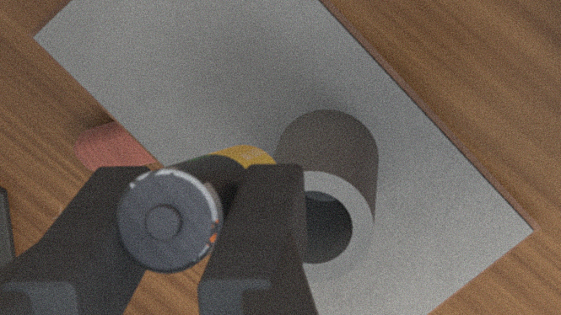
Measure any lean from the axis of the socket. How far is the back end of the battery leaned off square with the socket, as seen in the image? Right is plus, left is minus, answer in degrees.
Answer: -7.6°

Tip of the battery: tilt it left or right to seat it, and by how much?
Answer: Left by 7.6°

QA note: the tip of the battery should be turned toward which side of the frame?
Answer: Left

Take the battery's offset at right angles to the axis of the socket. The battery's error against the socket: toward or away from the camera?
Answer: Toward

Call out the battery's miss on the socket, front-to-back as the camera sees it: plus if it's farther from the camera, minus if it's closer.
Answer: -14.4 mm

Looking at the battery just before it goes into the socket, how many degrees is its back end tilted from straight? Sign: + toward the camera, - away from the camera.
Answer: +15.3°

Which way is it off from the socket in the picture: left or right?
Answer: Left
